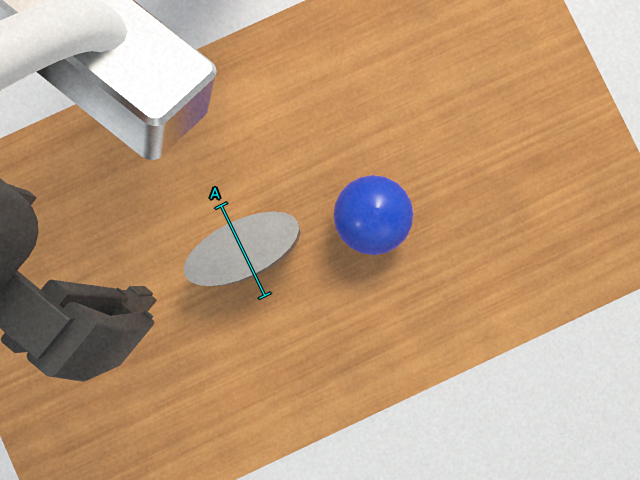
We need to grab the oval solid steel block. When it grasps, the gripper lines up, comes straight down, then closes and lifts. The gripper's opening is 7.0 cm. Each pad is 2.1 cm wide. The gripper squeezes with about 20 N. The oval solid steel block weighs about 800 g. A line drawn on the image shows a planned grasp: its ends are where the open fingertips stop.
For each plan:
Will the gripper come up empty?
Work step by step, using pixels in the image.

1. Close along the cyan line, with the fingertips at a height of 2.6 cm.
Open fingertips: (221, 205) and (264, 295)
Way in: clear.
The fingers overlap it by 1.4 cm from their tips.
Width at the pads: 3.8 cm
Once gripped, the pads press on it head-on.
Weight: about 800 g
Center of mass: (244, 250), 0.1 cm horizontally from the middle of where it's gripped
The pads can hold that.
Answer: No
